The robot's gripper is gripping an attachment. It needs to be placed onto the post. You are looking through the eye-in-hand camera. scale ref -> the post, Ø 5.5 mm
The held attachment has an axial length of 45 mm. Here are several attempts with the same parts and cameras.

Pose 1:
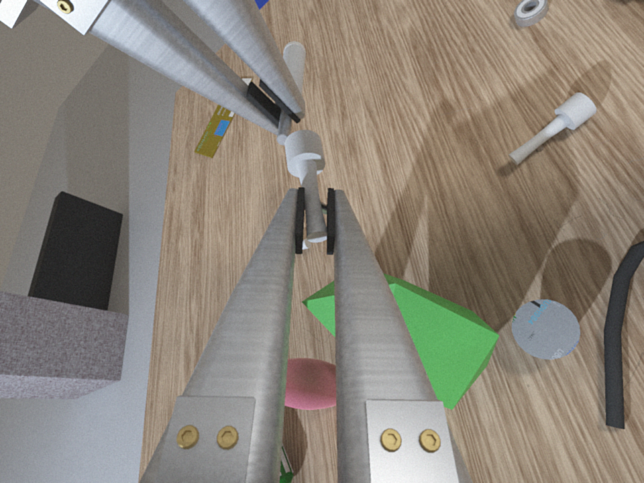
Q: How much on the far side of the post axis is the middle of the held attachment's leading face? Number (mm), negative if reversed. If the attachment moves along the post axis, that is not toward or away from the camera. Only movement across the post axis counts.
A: -1.4

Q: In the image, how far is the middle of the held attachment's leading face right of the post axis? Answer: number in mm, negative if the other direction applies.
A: 8.2

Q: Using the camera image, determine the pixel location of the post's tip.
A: (283, 140)

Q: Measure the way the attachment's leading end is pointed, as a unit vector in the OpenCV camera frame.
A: [-0.14, -0.87, 0.47]

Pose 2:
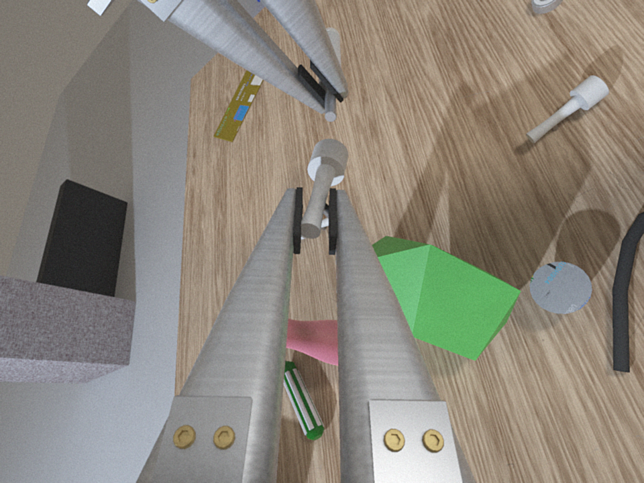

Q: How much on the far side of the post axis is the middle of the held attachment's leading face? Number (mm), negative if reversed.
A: 1.2

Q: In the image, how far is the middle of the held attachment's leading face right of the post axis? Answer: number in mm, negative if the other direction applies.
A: -0.1

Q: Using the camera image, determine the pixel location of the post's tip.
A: (330, 117)

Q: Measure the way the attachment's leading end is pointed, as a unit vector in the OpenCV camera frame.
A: [0.18, -0.75, 0.63]

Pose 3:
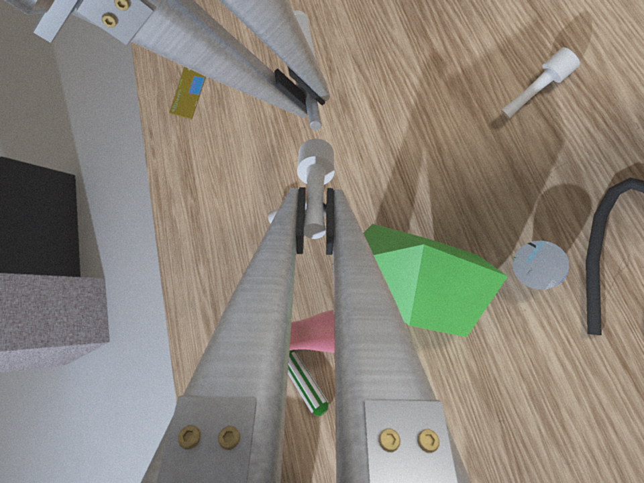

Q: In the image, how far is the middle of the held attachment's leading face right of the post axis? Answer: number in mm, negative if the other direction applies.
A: -1.9

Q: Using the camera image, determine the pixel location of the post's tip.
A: (315, 125)

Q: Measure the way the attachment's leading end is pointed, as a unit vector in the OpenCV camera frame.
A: [0.01, -0.76, 0.65]

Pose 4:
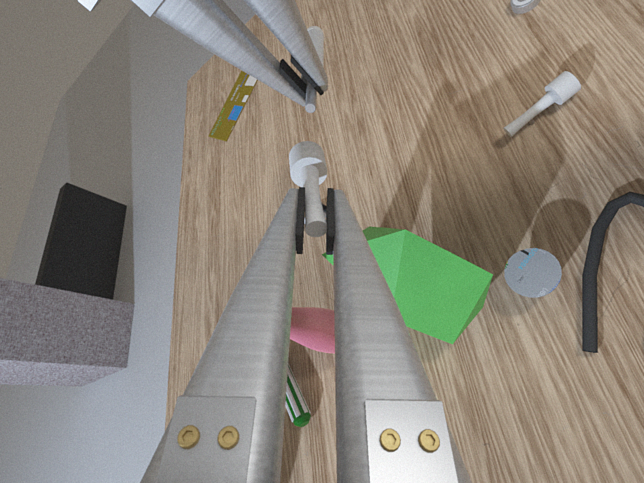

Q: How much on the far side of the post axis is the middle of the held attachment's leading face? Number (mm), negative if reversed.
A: 1.2

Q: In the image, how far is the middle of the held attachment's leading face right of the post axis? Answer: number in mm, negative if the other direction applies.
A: -0.6

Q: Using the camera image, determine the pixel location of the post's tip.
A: (310, 108)

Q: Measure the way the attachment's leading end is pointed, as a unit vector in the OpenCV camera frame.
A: [-0.11, -0.72, 0.68]

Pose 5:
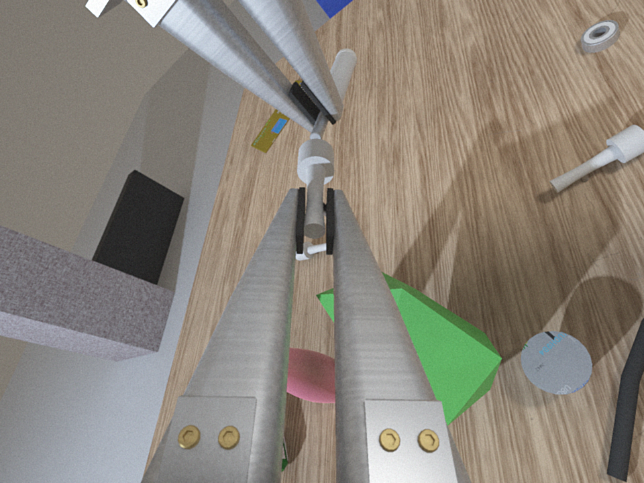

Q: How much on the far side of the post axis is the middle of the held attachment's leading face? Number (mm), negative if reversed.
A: 0.0

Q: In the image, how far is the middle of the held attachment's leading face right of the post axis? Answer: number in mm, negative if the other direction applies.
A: 2.6

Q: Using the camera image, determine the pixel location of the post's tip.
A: (315, 138)

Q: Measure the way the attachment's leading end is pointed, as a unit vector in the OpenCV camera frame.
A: [0.01, -0.76, 0.65]

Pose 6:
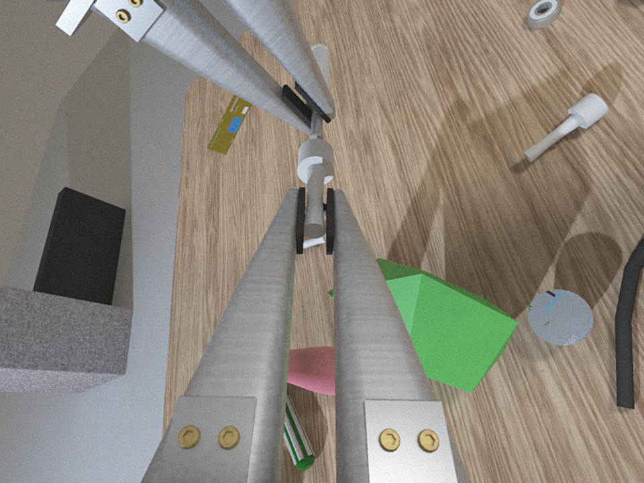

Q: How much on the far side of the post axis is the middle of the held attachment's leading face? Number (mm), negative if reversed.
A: 0.0

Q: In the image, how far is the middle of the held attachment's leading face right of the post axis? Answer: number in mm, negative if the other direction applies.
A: 0.0

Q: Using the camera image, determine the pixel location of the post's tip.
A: (316, 139)

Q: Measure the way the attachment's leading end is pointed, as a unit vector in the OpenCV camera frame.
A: [0.01, -0.76, 0.65]

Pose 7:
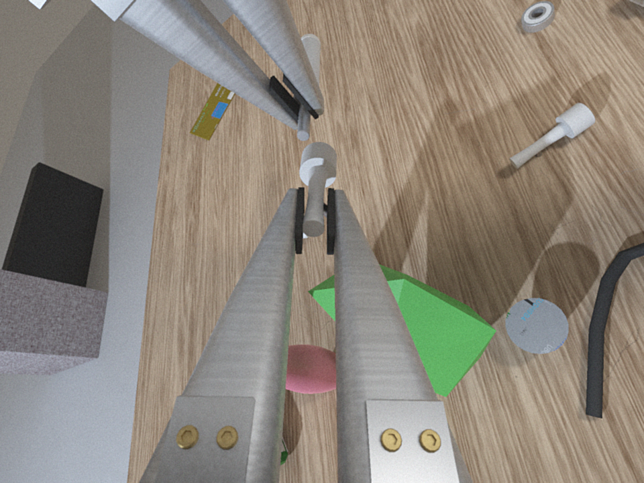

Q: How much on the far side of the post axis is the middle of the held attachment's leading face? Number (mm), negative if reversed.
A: 5.7

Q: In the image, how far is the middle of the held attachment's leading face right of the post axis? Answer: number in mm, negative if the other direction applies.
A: 7.3

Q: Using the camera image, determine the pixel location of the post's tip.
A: (303, 136)

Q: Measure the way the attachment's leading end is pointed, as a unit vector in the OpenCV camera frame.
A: [0.04, -0.71, 0.70]

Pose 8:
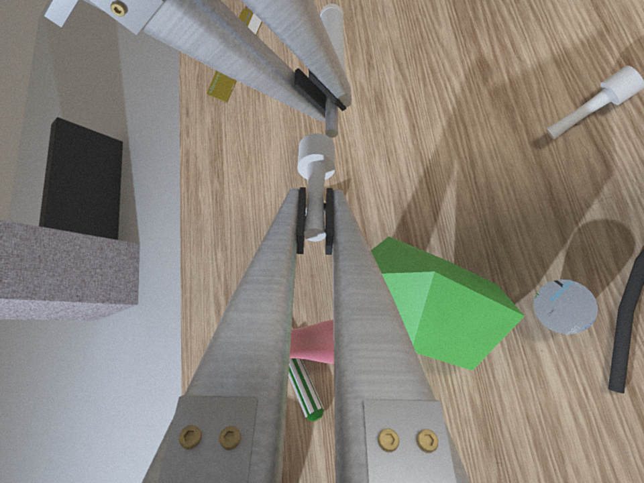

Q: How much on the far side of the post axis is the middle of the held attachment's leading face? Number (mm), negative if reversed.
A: 2.5

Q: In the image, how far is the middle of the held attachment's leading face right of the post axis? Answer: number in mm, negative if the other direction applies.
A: -6.1

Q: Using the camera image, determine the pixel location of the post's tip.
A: (331, 133)

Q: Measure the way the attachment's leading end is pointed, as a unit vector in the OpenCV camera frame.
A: [0.01, -0.83, 0.56]
